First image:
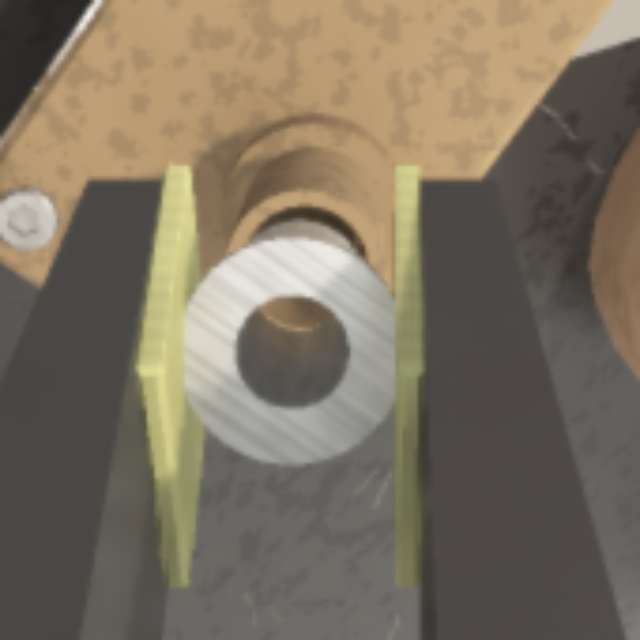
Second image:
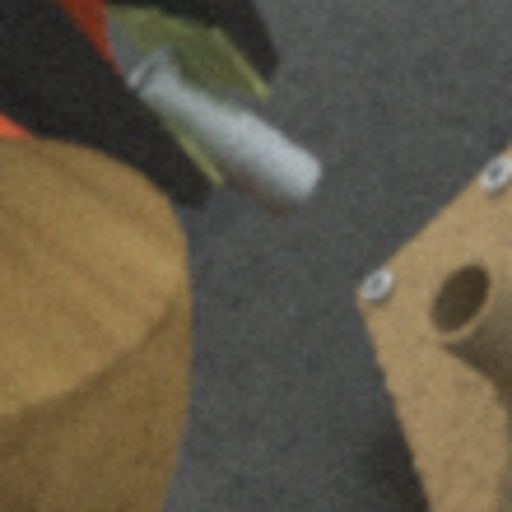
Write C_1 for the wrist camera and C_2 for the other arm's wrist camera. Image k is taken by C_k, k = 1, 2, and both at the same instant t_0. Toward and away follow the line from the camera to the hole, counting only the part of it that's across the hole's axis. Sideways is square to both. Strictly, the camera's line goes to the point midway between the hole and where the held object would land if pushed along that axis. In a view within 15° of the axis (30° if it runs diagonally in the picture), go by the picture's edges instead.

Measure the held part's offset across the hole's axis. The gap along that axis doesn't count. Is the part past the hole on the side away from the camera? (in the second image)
Yes

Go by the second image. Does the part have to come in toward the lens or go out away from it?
in

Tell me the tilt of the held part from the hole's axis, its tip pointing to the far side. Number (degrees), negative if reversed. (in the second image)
-9

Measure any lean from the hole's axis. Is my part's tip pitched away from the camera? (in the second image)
No.
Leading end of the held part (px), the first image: x=299, y=286
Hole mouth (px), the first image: x=305, y=267
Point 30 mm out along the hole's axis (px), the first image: x=284, y=404
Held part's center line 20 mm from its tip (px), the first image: x=293, y=341
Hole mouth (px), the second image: x=459, y=298
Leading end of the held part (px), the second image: x=296, y=189
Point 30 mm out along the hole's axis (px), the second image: x=288, y=173
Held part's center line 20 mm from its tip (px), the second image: x=162, y=96
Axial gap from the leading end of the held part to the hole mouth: 2.46 cm
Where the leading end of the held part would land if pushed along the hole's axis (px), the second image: x=432, y=288
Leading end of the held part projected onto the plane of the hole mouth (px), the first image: x=313, y=194

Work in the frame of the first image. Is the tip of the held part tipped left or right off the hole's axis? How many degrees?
0 degrees
